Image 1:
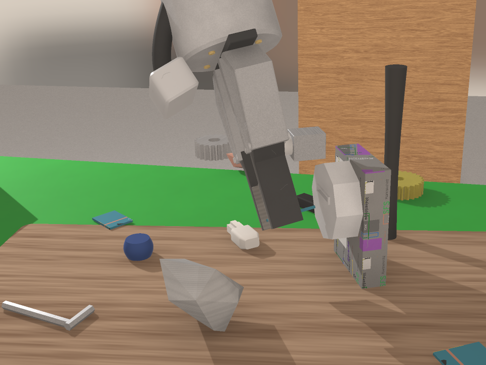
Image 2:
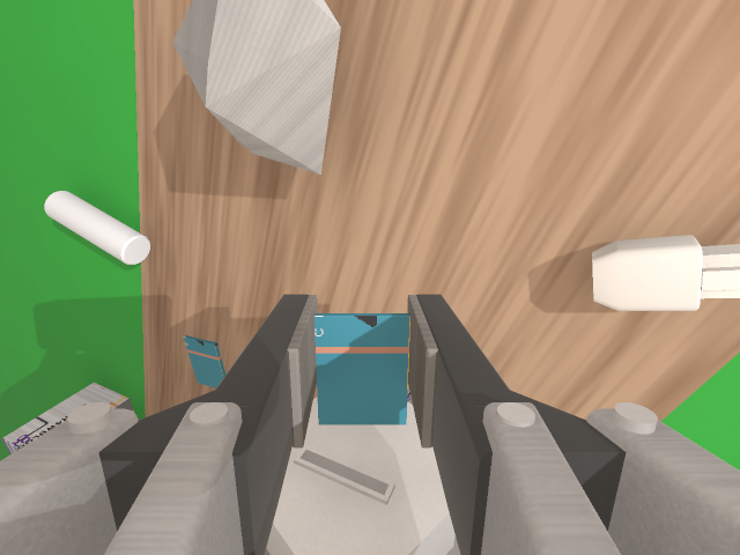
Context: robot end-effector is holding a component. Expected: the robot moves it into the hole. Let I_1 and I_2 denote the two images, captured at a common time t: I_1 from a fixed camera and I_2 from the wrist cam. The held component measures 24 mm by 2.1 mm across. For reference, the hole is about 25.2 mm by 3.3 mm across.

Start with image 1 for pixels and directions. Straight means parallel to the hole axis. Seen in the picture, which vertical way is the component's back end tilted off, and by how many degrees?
Down, 9.5°
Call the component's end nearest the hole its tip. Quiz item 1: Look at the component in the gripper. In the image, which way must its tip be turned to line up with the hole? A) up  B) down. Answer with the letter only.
B
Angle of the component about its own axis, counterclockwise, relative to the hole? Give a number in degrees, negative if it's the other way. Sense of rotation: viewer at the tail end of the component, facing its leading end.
26.2
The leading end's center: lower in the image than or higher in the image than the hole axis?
lower
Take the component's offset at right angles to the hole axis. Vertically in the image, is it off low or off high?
Low
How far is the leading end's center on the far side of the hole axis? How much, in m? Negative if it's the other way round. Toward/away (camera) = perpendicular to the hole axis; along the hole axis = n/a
0.0047
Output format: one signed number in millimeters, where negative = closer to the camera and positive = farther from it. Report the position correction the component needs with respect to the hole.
-4.7
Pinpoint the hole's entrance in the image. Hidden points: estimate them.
(322, 194)
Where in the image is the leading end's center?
(310, 207)
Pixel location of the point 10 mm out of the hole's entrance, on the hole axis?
(308, 195)
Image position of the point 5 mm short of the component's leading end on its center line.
(304, 209)
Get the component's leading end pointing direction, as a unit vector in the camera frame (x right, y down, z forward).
[0.95, -0.27, 0.18]
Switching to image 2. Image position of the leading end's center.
(362, 423)
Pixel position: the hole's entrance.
(343, 470)
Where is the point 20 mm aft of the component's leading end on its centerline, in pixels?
(362, 357)
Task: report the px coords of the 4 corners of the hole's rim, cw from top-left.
(306, 449), (389, 484), (384, 495), (299, 458)
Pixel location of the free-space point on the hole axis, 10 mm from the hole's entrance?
(342, 443)
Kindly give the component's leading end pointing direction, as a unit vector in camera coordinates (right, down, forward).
[0.00, 0.96, 0.29]
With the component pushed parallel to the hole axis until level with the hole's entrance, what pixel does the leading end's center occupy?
(362, 444)
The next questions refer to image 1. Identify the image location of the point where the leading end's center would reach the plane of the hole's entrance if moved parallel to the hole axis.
(321, 206)
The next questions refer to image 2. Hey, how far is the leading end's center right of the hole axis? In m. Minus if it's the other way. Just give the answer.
0.0054
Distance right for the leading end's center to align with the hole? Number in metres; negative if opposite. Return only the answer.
-0.0054
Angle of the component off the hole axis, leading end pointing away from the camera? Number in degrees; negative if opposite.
-9.5
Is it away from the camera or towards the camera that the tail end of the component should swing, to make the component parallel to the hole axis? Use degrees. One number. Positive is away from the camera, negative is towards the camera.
-9.5
